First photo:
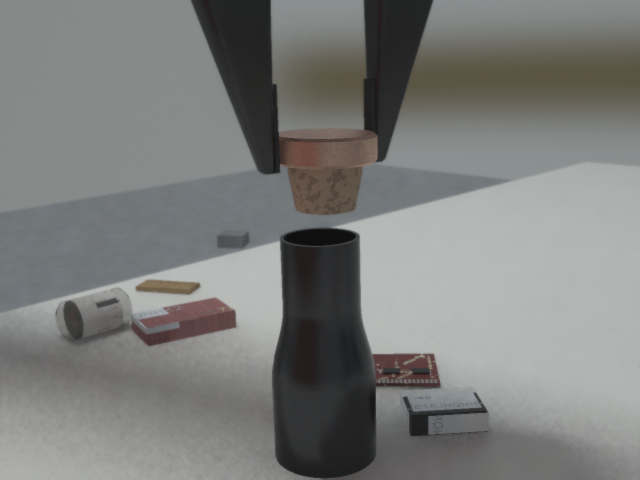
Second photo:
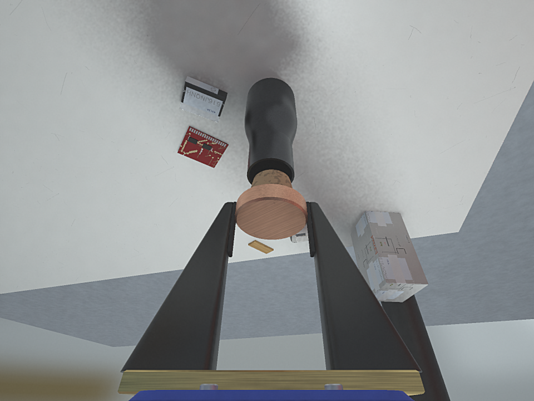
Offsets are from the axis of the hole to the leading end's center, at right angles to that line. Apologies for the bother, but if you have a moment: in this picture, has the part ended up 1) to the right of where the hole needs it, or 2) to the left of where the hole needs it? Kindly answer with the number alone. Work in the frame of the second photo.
1
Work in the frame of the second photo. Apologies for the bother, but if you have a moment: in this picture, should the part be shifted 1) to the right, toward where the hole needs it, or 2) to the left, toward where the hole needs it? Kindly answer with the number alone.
2
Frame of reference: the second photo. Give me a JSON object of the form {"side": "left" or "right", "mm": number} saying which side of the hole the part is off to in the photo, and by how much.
{"side": "right", "mm": 0.7}
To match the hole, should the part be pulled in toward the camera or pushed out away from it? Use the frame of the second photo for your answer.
Pushed out
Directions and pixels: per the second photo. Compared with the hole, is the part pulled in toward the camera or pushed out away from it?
Pulled in
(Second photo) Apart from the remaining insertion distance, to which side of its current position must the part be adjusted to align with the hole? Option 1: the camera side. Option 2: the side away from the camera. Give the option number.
2
